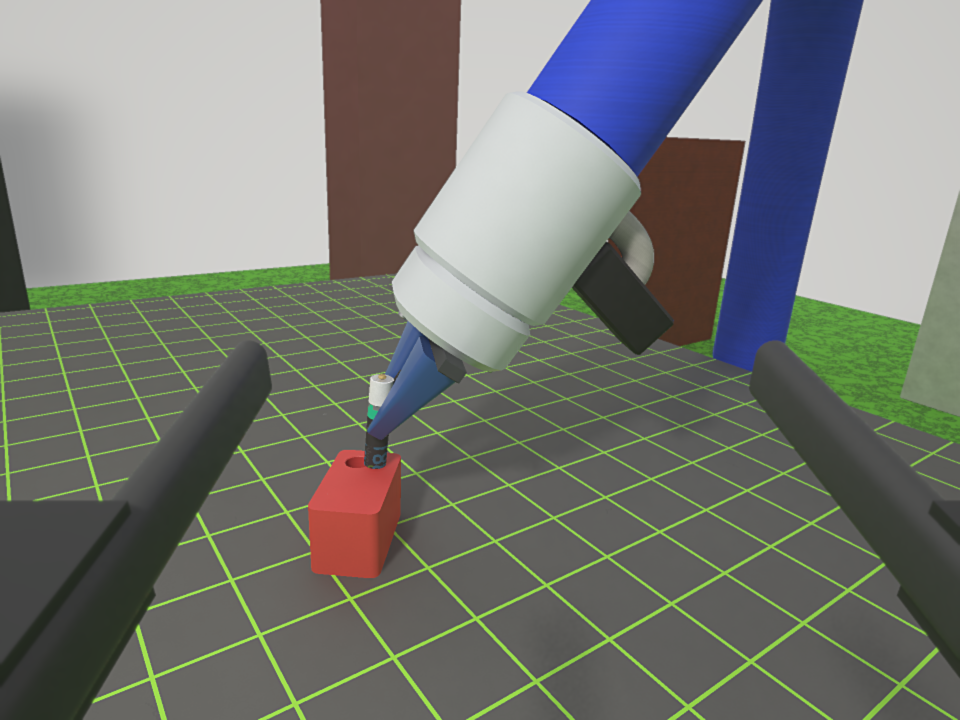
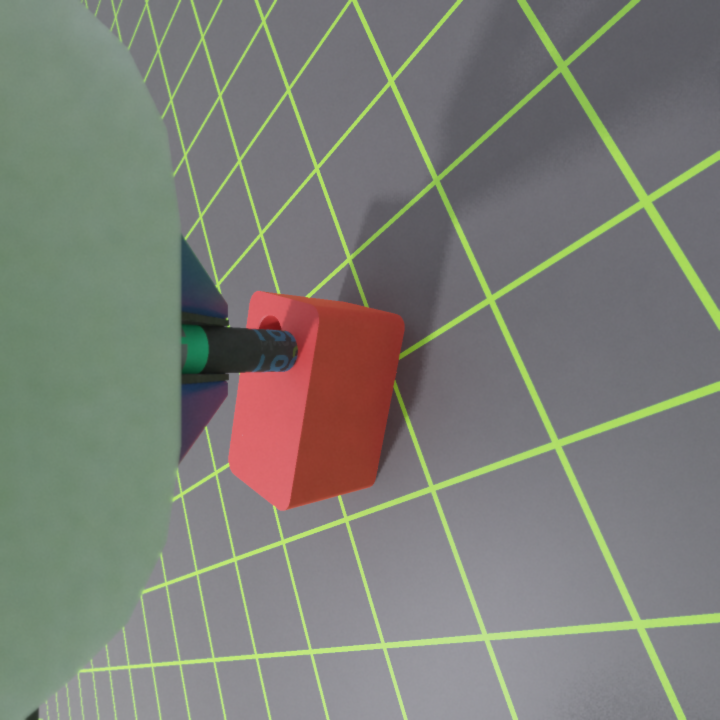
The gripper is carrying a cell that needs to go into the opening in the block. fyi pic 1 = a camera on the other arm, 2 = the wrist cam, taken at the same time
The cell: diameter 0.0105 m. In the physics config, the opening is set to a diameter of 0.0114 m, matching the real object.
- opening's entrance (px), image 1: [357, 461]
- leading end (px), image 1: [374, 464]
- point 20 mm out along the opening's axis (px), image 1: [356, 423]
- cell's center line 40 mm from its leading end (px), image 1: [381, 386]
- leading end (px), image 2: [284, 351]
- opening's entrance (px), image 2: [268, 336]
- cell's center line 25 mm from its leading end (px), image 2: [196, 349]
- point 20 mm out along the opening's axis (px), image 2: [197, 333]
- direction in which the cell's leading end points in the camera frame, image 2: [0.64, 0.00, 0.77]
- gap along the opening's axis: 0.5 mm
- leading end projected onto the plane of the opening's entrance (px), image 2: [286, 351]
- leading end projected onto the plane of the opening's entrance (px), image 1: [374, 465]

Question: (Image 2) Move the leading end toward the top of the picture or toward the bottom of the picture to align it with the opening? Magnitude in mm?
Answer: up, 3.6 mm

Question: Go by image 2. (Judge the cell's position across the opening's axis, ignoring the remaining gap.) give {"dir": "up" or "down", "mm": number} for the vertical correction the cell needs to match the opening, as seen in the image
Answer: {"dir": "up", "mm": 3.6}

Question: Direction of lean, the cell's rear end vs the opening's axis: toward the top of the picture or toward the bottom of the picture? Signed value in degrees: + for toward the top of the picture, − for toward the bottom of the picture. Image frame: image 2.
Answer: 0

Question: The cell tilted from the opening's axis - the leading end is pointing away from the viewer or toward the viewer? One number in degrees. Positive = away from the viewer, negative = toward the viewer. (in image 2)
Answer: 5

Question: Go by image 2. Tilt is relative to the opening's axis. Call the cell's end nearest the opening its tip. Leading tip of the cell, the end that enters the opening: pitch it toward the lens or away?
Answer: Toward the lens

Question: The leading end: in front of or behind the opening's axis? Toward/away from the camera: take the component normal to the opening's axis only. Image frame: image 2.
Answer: in front

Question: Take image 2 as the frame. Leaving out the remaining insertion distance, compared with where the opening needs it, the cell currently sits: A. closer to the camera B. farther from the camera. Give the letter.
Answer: A
